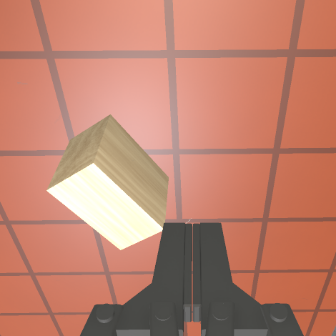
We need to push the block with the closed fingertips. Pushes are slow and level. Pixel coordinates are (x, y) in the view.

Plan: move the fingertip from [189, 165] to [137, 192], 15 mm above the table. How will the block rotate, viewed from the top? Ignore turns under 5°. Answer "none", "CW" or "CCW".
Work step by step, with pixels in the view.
In the view, it goes mostly left.
The center of mass is at [115, 183]. Projected to the push's height, it's at [116, 177].
The push's line passes below the center of mass.
Pushing left, below the center of mass, turns it clockwise.
Answer: CW
